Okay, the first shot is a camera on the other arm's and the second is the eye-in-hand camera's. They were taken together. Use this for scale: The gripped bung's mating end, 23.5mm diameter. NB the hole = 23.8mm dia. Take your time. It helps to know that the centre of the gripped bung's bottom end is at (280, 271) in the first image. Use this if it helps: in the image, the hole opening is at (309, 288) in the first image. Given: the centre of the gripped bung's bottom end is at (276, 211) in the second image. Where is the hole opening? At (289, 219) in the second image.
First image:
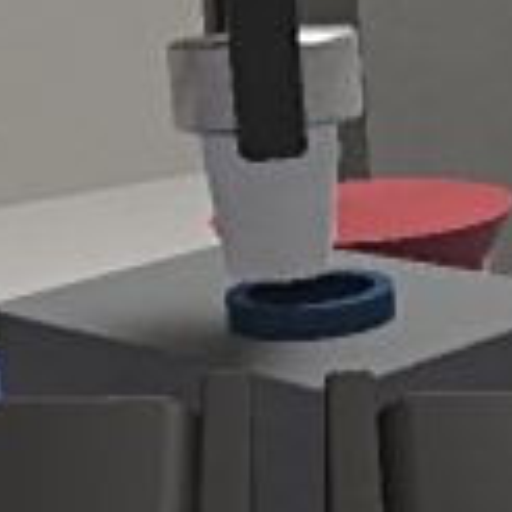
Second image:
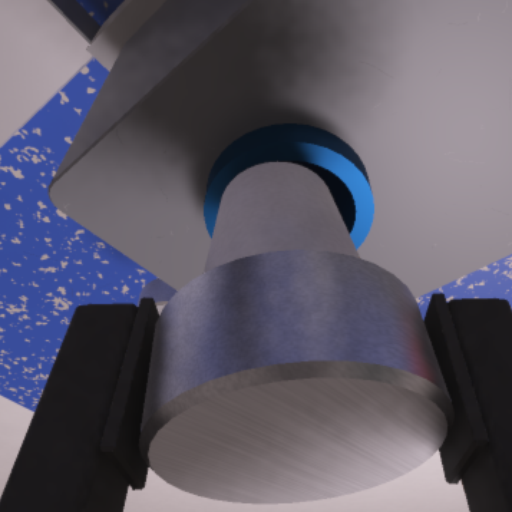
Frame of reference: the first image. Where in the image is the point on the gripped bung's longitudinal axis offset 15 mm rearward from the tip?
(273, 186)
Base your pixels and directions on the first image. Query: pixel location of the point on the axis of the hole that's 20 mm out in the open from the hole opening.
(300, 177)
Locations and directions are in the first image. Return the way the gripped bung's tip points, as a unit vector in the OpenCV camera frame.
[0.08, 0.97, 0.24]
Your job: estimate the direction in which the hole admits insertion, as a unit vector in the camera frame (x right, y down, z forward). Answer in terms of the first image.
[0.08, 0.95, 0.29]
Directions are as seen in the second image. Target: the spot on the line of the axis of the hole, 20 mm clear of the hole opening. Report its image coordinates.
(293, 304)
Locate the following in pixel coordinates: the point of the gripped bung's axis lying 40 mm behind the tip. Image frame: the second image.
(299, 444)
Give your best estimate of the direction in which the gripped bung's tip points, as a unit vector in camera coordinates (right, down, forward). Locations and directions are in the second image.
[-0.09, -0.75, 0.65]
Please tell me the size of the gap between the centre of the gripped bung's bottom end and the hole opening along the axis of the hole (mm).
4 mm
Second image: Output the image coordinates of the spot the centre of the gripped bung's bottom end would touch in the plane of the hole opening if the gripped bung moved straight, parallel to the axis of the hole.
(276, 196)
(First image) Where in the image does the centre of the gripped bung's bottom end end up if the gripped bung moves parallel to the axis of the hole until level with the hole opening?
(282, 293)
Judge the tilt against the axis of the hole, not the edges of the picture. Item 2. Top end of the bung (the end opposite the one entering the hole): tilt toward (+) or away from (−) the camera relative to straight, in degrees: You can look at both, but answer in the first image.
-3°
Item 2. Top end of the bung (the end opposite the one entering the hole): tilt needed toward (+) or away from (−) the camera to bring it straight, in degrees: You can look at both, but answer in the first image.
3°
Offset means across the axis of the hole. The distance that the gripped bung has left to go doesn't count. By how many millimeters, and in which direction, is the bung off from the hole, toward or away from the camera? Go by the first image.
3 mm toward the camera
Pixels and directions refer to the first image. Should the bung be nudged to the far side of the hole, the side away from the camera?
Yes
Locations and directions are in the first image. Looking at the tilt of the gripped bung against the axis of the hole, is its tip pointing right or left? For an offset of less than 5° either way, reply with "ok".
ok
